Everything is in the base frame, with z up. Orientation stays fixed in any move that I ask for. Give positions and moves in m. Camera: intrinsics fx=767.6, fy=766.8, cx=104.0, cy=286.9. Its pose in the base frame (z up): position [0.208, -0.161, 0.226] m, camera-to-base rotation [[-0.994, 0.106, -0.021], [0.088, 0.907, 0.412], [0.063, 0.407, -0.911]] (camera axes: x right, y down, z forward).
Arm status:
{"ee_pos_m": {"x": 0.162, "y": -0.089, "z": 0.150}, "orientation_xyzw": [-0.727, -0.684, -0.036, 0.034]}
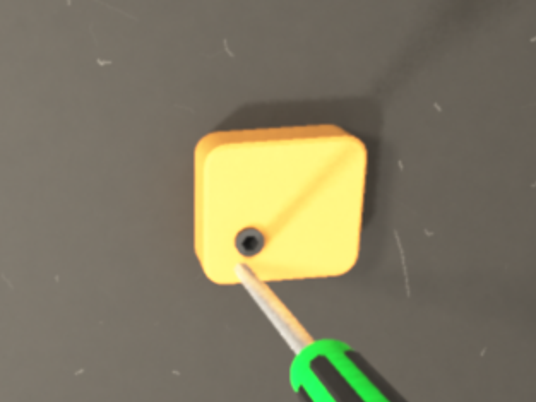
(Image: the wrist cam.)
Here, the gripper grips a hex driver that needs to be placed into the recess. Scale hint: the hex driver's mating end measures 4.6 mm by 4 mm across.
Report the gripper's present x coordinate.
0.162 m
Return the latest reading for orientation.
[-0.727, -0.684, -0.036, 0.034]
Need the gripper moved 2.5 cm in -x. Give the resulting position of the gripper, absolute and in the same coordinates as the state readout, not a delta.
{"x": 0.137, "y": -0.089, "z": 0.150}
